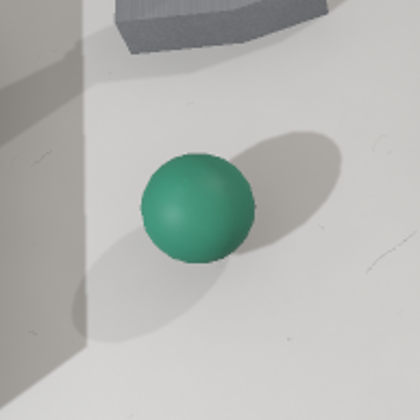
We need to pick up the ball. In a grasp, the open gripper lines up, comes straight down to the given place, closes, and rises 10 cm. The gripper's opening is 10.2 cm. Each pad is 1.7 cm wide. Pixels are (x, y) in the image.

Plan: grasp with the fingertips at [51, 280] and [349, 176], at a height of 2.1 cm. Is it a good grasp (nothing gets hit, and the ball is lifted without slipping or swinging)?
Yes.
